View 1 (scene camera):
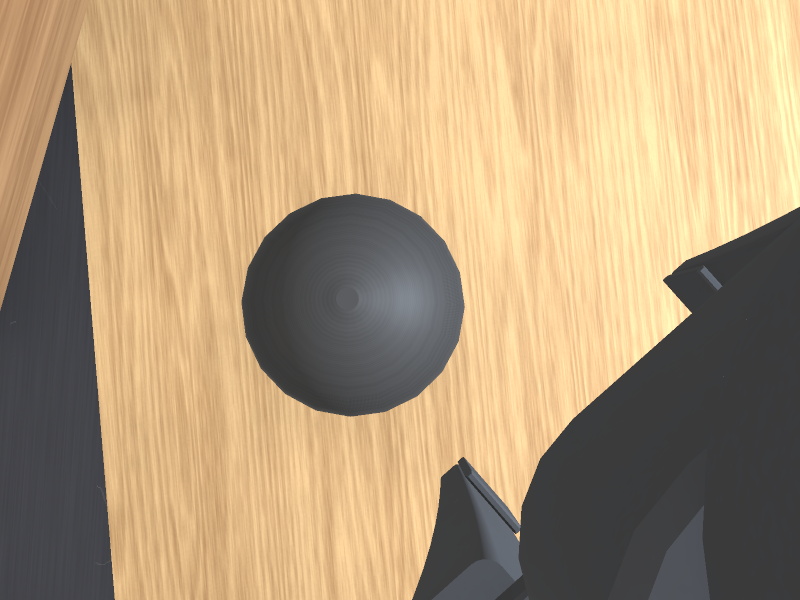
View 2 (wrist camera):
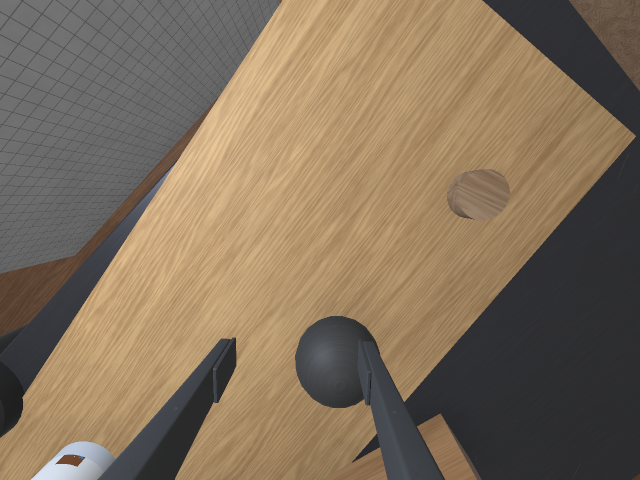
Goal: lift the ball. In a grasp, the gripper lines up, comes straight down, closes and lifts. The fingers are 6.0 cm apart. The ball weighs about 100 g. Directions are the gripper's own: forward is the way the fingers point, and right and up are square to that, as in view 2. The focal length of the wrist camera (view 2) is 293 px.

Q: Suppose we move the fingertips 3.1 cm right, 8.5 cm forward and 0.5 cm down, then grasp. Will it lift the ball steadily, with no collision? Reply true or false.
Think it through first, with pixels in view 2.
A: Open fingertips: (307, 301) and (383, 302)
Their height above the table: 3.7 cm
Way in: clear.
Between the pads: nothing. They close 0.8 cm to the side of it.
Answer: false
